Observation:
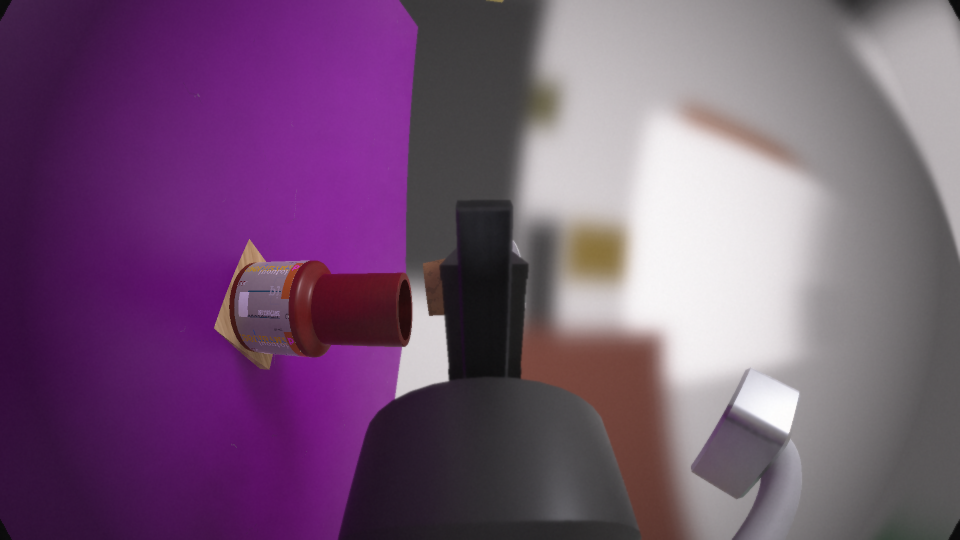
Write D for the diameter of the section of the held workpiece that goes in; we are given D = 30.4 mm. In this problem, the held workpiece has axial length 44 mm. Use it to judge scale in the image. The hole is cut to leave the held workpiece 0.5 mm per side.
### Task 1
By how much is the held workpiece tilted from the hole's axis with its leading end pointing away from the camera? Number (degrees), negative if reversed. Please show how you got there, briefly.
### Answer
If it were straight, the held workpiece would be seen about 81° from end-on
It's seen about 89° from end-on
Its back end leans 89 - 81 = 8° away from the camera, so its leading end points toward the camera
Answer: -8

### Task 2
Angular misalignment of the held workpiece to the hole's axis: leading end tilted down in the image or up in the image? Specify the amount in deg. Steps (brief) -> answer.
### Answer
Leading end at x=425, y=289
10 mm back along its center line: x=446, y=287
If it were straight, that would be at x=446, y=289
The difference has a component of 2.2 px up in the image
At about 2.05 px/mm, that's 2.2 / 2.05 = 1.1 mm
Its back end leans asin(1.1 / 10) = 6° that way, so its leading end points down in the image
Answer: down, 6 degrees

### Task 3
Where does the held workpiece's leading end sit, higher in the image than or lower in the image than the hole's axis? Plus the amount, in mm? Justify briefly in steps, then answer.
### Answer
Leading end at x=425, y=289, hole at x=405, y=309
Gap along the axis ≈ 11.9 mm
Pushed straight in, it lands at x=402, y=289
Its miss has a component of 20.0 px up in the image
Scale that way ≈ 1.99 px/mm
Offset = 20.0 / 1.99 = 10.1 mm
Answer: higher, 10.1 mm
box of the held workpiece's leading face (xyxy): [422, 263, 429, 315]
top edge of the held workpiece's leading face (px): x=422, y=263
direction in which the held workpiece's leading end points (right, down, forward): [-0.98, 0.11, -0.15]
